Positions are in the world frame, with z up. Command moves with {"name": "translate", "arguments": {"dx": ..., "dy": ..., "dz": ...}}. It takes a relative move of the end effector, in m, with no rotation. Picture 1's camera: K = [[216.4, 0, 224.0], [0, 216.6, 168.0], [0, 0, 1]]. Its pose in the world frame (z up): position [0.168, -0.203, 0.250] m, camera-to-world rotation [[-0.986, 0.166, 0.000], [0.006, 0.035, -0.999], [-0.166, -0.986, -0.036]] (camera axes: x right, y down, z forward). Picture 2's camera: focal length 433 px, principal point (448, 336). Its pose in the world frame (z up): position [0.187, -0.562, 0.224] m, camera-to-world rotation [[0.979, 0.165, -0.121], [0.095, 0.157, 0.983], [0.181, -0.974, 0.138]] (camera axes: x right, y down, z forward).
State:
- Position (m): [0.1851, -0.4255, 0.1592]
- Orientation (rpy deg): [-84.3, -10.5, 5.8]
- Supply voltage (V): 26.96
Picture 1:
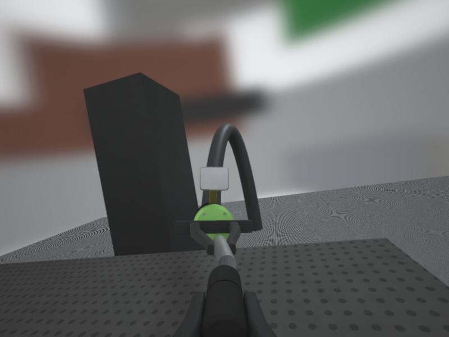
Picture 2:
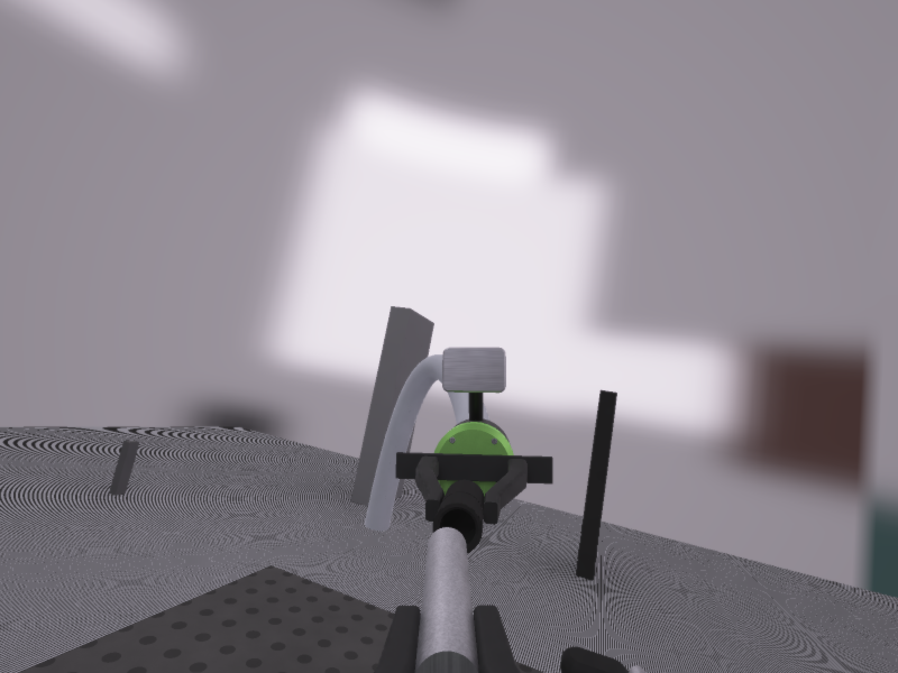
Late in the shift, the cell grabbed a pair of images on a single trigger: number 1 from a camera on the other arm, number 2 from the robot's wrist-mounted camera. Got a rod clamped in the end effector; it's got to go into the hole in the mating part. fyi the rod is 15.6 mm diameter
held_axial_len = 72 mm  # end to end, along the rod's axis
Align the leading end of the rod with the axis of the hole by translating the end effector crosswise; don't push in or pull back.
{"name": "translate", "arguments": {"dx": 0.0022, "dy": 0.0000, "dz": -0.0001}}
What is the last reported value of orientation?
[-84.3, -10.5, 5.8]
